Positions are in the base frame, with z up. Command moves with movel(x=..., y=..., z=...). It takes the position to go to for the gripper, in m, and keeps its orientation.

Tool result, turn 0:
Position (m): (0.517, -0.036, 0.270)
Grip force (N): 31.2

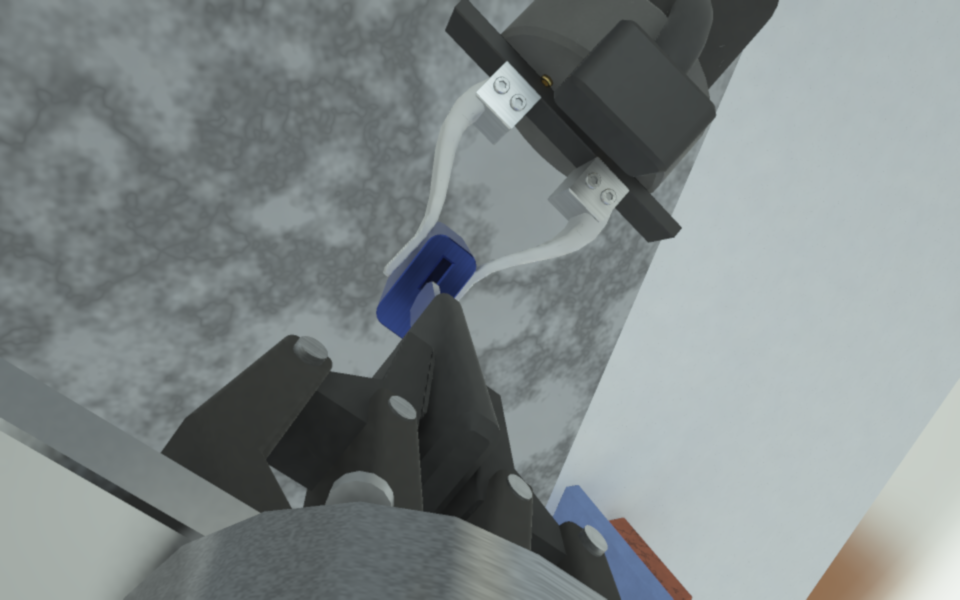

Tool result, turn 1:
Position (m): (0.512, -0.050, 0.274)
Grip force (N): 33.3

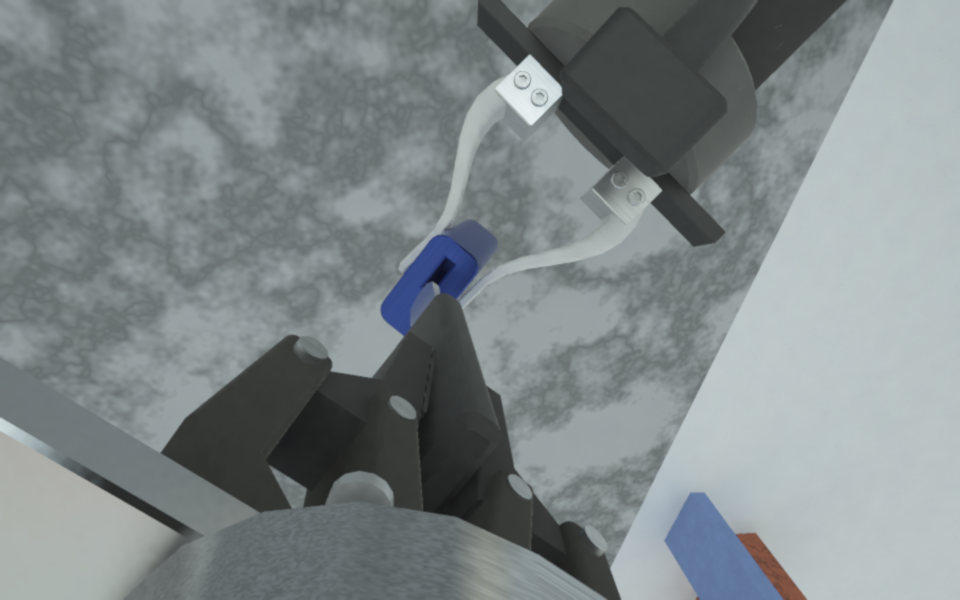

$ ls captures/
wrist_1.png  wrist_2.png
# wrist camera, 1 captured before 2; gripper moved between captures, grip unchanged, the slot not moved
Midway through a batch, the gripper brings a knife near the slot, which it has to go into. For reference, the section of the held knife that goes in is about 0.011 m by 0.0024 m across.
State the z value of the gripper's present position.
0.274
